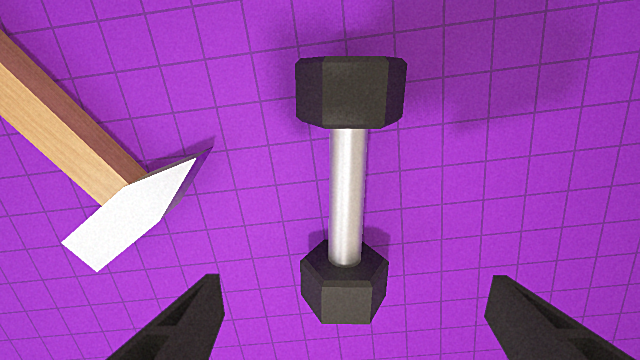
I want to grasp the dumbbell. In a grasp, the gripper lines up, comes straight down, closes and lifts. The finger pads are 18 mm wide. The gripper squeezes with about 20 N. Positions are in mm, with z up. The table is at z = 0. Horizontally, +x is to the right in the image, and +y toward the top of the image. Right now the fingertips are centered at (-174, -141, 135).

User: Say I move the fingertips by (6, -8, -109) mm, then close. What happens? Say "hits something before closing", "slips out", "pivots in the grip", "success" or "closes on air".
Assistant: success

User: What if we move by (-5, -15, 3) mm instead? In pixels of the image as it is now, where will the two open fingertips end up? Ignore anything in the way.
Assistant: (210, 335) and (470, 338)

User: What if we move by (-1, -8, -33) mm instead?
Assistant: (245, 259) and (446, 260)

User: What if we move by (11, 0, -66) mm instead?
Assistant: (280, 211) and (446, 211)

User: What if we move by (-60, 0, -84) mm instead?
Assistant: (168, 197) and (317, 197)

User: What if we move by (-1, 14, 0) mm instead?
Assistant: (213, 261) and (492, 262)

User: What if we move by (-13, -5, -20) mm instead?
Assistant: (209, 270) and (429, 271)
